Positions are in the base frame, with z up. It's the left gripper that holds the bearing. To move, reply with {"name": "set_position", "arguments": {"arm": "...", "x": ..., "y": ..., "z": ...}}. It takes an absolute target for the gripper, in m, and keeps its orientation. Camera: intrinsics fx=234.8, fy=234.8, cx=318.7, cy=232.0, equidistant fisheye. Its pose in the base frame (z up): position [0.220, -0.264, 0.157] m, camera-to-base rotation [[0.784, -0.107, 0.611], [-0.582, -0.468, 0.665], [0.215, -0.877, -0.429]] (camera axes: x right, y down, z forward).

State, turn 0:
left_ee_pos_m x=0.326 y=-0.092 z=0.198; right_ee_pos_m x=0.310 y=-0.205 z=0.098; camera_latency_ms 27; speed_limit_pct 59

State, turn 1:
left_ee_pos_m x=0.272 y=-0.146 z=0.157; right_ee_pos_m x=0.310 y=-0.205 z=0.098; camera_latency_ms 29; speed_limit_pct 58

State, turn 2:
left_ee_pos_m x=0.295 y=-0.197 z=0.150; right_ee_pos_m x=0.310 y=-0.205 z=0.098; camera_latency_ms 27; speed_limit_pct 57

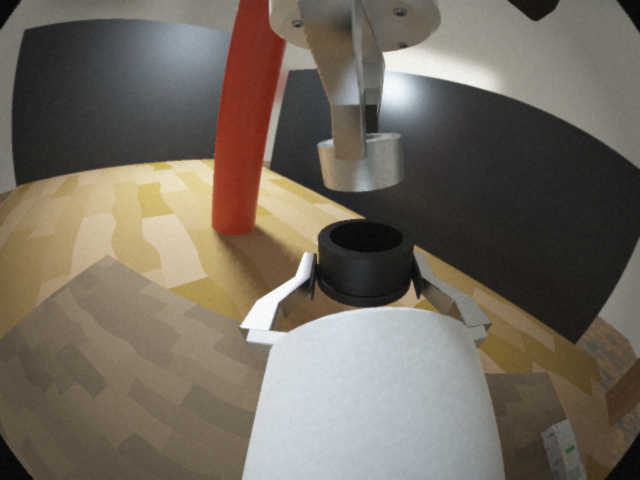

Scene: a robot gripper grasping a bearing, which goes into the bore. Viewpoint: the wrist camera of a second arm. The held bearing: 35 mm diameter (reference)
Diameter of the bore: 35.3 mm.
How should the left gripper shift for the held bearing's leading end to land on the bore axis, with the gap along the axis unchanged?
{"name": "set_position", "arguments": {"arm": "left", "x": 0.297, "y": -0.197, "z": 0.150}}
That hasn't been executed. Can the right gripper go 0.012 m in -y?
{"name": "set_position", "arguments": {"arm": "right", "x": 0.310, "y": -0.217, "z": 0.098}}
